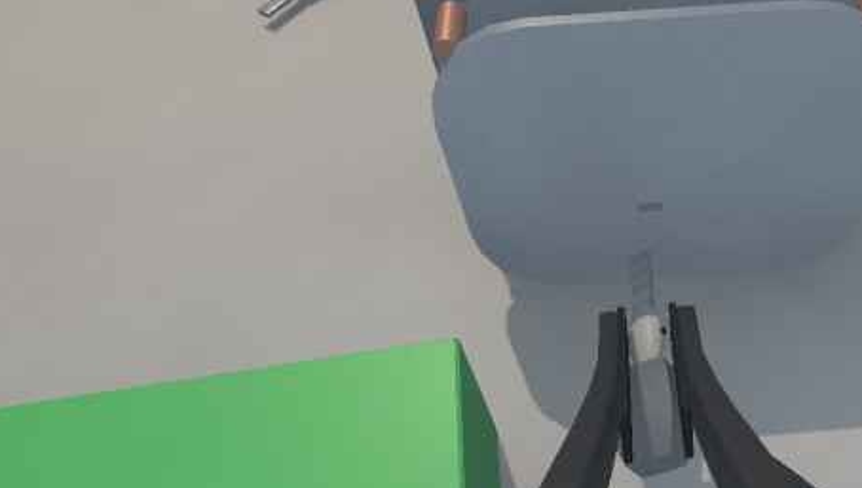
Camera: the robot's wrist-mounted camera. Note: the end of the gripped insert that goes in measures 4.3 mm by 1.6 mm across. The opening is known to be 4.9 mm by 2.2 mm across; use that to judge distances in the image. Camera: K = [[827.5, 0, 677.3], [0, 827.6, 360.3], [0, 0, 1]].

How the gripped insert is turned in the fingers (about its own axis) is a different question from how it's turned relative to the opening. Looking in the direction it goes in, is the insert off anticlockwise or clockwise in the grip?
anticlockwise

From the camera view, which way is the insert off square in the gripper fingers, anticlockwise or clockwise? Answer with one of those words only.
anticlockwise

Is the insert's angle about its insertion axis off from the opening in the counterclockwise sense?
Yes.

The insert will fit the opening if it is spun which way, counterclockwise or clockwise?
clockwise

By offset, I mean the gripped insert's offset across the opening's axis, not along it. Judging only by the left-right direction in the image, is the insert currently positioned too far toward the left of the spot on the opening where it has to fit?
Yes

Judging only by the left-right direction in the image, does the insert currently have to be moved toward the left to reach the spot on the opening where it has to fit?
No

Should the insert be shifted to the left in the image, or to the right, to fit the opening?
It should be shifted to the right.

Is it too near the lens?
No
